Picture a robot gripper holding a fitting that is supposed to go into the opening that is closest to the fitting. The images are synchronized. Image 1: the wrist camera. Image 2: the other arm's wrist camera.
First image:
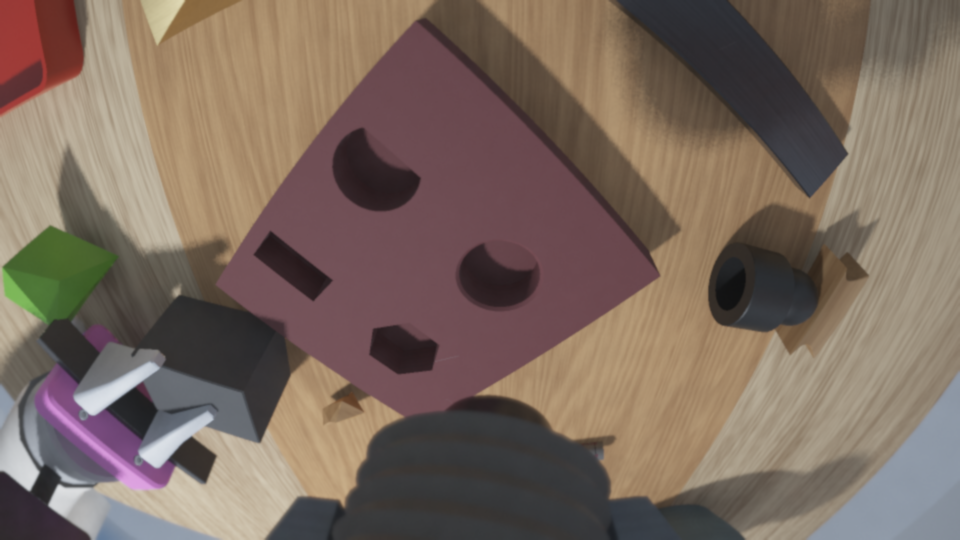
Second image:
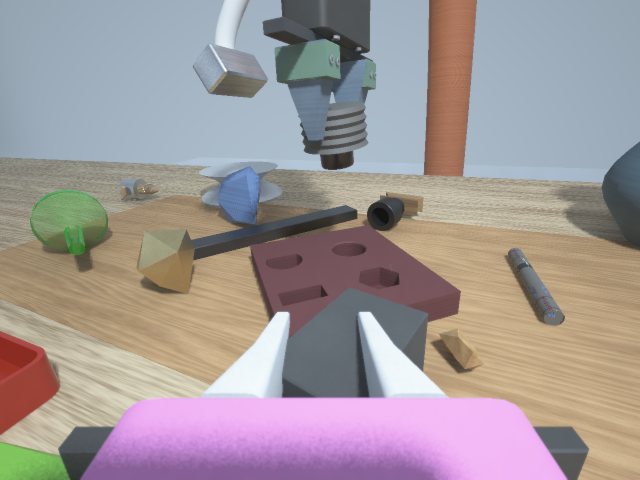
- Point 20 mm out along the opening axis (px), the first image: [498, 319]

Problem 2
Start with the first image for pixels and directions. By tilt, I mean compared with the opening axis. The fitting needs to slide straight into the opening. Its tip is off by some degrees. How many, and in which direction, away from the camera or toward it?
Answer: 2 degrees, away from the camera.

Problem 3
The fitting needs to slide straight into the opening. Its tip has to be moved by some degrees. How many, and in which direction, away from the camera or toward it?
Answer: 2 degrees, toward the camera.
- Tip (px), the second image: [337, 165]
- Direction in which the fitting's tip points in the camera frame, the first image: [0.18, -0.53, 0.83]
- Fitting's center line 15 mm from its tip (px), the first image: [483, 497]
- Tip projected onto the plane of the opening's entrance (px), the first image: [502, 257]
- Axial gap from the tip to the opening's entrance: 62 mm

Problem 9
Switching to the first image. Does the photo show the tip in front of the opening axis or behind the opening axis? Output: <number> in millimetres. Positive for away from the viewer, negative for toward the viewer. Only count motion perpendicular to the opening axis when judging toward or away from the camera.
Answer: -7

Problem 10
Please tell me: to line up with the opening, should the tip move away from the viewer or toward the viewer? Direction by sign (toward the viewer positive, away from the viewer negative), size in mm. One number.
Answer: -7
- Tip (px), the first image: [496, 431]
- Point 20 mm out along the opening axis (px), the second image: [348, 223]
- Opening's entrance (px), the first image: [499, 277]
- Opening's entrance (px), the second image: [348, 248]
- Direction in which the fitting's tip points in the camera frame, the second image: [0.13, 0.88, 0.46]
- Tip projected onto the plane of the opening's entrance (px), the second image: [340, 246]

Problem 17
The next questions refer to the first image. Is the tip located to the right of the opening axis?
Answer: Yes

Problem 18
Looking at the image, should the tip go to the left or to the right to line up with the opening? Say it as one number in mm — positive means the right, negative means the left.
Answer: -1
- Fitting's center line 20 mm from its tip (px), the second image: [334, 135]

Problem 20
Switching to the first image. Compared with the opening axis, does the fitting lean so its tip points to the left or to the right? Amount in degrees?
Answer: 7° right

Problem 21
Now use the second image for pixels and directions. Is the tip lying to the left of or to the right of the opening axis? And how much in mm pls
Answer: 6 mm left

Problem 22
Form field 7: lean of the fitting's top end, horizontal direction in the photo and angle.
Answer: Left, 5°

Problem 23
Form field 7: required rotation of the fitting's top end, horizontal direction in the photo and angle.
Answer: Right, 5°

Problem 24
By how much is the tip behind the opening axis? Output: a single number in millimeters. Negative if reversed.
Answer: 3
